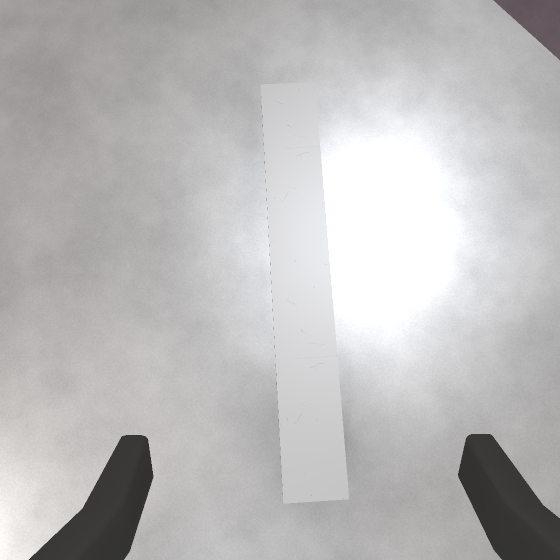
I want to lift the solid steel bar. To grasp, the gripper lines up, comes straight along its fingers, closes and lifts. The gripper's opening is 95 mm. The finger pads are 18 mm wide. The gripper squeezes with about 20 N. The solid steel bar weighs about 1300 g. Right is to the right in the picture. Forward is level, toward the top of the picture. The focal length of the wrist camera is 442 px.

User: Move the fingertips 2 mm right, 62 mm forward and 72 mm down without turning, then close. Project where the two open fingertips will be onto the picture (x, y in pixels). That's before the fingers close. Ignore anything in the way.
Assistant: [203, 295] and [395, 295]

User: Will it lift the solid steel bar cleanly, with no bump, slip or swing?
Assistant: No
